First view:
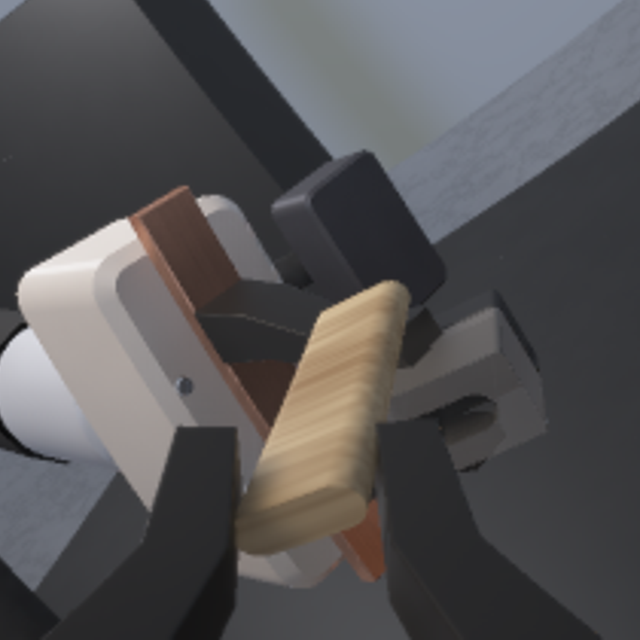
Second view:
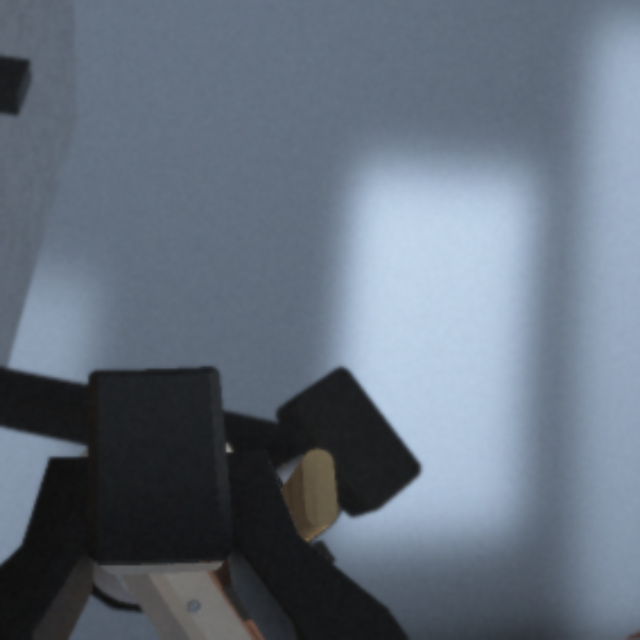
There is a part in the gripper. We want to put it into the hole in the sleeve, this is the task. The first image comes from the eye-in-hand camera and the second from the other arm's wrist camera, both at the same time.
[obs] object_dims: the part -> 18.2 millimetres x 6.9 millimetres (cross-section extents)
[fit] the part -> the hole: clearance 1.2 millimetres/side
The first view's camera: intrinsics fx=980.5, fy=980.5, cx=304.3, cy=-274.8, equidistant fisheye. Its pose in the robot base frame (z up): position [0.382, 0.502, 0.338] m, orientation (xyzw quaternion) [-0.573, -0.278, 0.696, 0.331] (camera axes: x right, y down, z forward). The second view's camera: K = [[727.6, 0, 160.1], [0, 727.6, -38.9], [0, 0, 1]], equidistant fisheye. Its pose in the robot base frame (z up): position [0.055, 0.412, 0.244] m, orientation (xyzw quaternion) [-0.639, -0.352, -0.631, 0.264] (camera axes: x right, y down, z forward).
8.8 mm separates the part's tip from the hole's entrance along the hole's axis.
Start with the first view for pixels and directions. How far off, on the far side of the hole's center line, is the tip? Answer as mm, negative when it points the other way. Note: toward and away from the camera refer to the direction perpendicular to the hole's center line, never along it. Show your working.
Tip at (363, 311), hole at (448, 425)
Gap along the axis ≈ 8.8 mm
Pushed straight in, it lands at (368, 293)
Its miss has a component of 123.2 px nearer to the camera
Scale that way ≈ 4.42 px/mm
Offset = 123.2 / 4.42 = 27.9 mm
Answer: -27.9
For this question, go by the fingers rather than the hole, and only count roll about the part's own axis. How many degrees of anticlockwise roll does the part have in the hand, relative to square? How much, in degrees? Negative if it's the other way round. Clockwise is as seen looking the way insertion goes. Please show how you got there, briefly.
Across its tip, its midline runs from (353, 296) to (373, 325)
Square in the fingers, that would run from (362, 294) to (363, 327)
So it's rolled about 30° anticlockwise
Answer: 30
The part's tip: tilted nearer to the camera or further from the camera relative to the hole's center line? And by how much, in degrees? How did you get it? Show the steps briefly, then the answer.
If it were straight, the part would be seen about 24° from end-on
It's seen about 25° from end-on
Its rear end leans 25 - 24 = 1° further from the camera, so its tip points nearer to the camera
Answer: Nearer, 1°
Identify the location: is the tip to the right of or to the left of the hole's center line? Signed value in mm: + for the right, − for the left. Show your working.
Tip at (363, 311), hole at (448, 425)
Gap along the axis ≈ 8.8 mm
Pushed straight in, it lands at (368, 293)
Its miss has a component of 98.2 px to the left
Scale that way ≈ 5.26 px/mm
Offset = 98.2 / 5.26 = 18.7 mm
Answer: -18.7
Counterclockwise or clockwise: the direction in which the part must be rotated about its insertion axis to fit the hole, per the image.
clockwise
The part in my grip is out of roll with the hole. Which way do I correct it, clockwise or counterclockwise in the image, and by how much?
Clockwise, by 3°.
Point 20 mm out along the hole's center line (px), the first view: (445, 477)
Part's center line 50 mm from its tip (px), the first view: (319, 453)
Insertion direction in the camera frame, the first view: [0.16, 0.18, 0.97]
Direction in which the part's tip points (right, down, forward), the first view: [0.17, 0.17, 0.97]
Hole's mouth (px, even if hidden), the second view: (159, 495)
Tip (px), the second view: (319, 487)
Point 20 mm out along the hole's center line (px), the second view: (160, 510)
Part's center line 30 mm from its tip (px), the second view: (297, 510)
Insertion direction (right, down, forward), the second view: [-0.01, -0.79, -0.62]
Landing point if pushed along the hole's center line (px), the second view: (327, 479)
